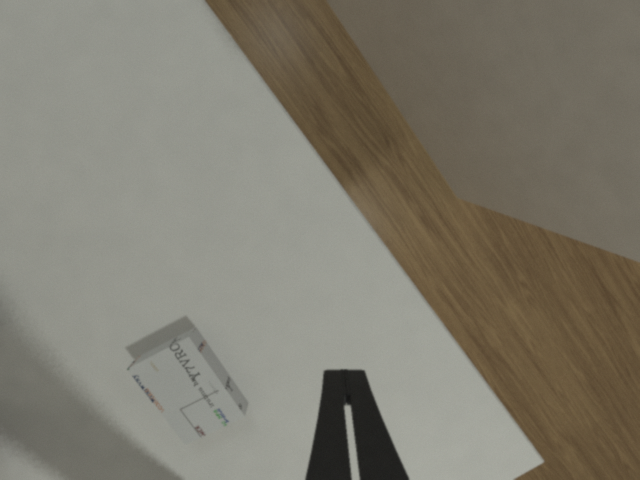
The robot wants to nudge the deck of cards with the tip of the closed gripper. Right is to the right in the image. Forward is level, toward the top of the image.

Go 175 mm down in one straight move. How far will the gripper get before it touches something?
All the way
